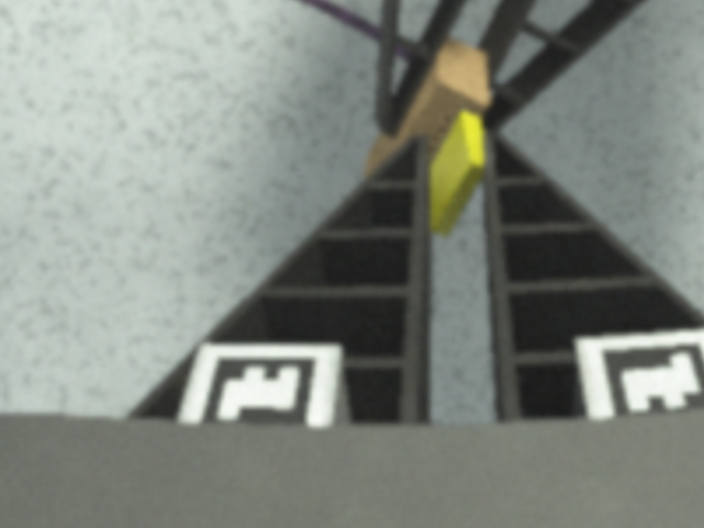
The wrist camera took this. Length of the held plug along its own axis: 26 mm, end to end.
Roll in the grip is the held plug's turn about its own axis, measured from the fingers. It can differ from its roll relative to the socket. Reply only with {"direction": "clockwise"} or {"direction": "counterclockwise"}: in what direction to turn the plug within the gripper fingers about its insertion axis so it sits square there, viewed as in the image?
{"direction": "counterclockwise"}
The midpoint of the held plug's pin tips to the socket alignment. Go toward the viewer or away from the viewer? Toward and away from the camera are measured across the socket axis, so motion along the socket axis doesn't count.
away
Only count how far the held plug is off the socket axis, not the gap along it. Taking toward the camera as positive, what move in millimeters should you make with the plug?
-4.3 mm
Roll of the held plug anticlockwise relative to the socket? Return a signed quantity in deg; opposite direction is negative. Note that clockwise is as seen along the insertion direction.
2
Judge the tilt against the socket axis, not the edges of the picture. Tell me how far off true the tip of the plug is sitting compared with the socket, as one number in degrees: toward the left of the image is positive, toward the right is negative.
4°
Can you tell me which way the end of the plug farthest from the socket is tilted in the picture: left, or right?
Right
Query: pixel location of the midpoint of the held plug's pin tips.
[448, 132]
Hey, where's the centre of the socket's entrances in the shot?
[433, 144]
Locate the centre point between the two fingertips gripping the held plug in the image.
[456, 173]
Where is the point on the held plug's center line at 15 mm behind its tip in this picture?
[454, 170]
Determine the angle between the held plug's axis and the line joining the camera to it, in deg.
28
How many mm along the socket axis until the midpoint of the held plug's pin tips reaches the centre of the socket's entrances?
2.4 mm
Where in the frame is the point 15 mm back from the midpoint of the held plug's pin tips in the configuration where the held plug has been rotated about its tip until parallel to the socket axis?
[449, 172]
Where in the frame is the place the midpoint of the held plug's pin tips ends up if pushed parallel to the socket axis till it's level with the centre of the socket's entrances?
[448, 126]
